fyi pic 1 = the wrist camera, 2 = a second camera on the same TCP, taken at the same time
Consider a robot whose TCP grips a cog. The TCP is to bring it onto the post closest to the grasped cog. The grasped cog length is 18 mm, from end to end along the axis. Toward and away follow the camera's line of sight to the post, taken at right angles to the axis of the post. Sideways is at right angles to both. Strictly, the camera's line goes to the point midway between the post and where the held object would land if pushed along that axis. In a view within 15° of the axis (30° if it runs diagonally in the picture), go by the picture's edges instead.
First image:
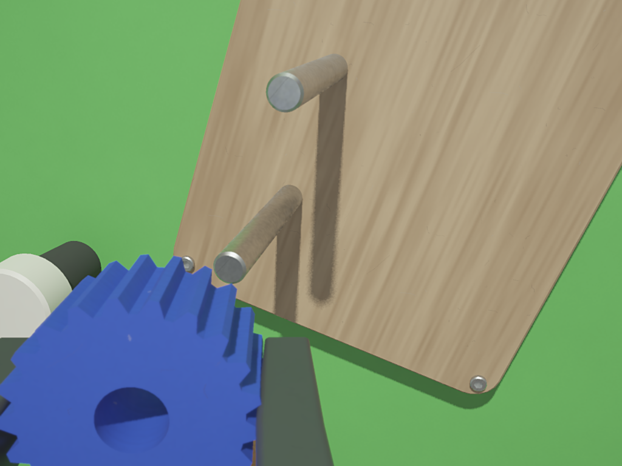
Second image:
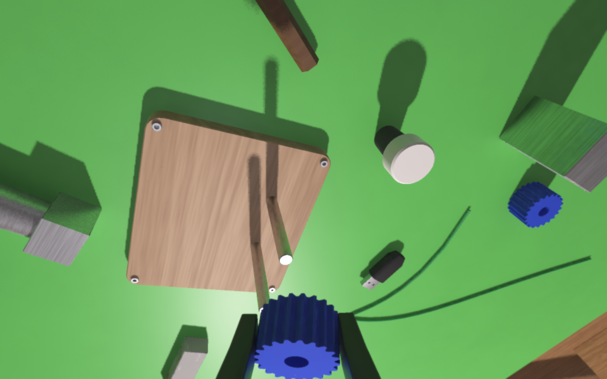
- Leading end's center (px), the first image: (158, 354)
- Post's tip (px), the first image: (228, 269)
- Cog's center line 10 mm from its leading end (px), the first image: (145, 387)
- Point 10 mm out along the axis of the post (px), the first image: (210, 290)
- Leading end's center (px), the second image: (299, 315)
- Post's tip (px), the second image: (286, 260)
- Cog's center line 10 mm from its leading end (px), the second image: (297, 339)
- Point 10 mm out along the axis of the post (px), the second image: (289, 275)
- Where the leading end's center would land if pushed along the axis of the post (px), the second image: (285, 259)
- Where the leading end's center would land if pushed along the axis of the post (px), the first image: (229, 270)
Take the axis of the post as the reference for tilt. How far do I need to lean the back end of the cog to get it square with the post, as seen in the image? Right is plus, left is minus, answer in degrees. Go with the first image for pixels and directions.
-8°
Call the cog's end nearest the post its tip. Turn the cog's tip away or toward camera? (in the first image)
toward
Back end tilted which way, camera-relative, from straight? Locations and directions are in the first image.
Toward the camera.
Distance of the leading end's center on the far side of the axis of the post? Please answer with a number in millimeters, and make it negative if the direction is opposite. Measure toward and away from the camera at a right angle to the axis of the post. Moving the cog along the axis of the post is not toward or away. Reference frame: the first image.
0
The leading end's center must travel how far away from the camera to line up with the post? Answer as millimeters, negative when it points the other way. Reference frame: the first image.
0
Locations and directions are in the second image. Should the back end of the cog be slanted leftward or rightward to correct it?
It should be slanted rightward.
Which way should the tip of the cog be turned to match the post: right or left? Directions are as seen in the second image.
Left
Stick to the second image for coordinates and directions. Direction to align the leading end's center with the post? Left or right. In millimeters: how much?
0 mm
